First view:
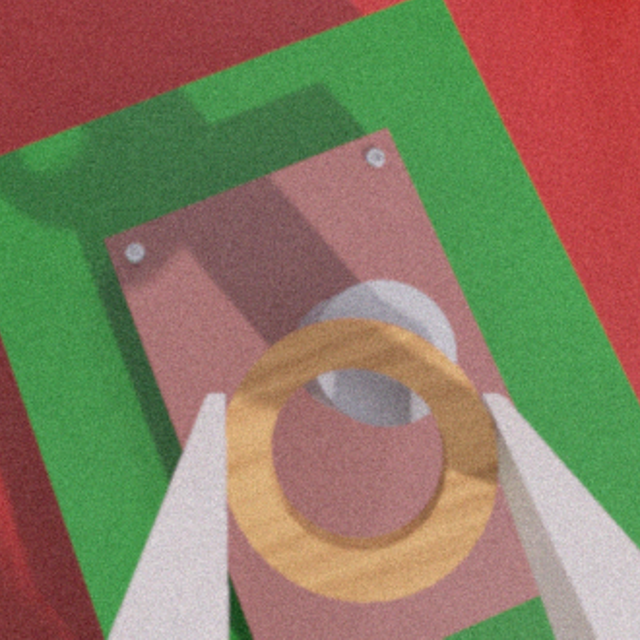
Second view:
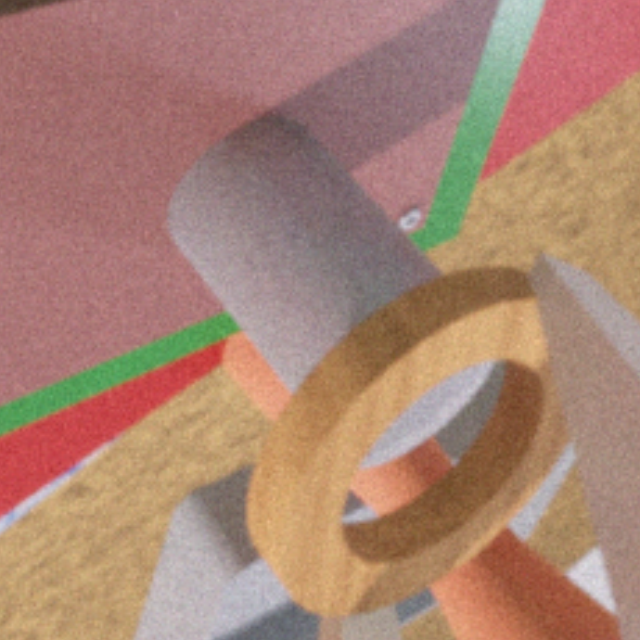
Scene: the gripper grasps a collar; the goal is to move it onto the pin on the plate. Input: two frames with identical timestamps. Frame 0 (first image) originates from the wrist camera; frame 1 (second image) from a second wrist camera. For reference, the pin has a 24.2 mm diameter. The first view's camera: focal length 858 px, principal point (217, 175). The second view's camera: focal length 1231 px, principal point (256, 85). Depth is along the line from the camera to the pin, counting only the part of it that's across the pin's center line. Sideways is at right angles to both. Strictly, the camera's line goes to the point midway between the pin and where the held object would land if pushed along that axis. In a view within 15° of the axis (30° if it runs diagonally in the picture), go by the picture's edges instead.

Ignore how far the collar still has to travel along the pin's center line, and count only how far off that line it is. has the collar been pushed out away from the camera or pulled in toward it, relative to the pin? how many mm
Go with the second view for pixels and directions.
pulled in toward the camera, 16 mm
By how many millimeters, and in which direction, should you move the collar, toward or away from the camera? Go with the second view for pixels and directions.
16 mm away from the camera
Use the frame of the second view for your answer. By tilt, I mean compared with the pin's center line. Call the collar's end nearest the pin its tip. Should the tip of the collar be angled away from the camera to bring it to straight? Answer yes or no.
no
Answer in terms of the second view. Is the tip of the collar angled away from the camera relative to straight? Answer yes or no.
yes
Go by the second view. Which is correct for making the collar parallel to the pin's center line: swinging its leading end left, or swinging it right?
right
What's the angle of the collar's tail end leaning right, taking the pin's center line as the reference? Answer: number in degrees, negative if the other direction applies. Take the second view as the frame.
3.2
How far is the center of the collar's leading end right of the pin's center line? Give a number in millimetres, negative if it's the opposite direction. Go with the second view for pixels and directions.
-3
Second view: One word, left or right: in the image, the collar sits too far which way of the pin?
left
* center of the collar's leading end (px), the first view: (355, 449)
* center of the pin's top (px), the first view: (384, 352)
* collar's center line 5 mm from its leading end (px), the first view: (356, 457)
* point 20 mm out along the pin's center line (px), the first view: (410, 351)
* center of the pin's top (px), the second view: (422, 397)
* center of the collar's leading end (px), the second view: (409, 424)
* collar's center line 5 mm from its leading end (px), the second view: (439, 456)
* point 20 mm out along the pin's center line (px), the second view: (535, 531)
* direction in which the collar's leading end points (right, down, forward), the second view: [-0.53, -0.47, 0.71]
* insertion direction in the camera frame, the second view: [-0.55, -0.59, 0.59]
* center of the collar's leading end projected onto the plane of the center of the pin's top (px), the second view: (368, 374)
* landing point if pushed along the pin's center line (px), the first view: (348, 445)
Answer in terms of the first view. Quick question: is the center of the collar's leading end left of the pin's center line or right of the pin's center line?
left
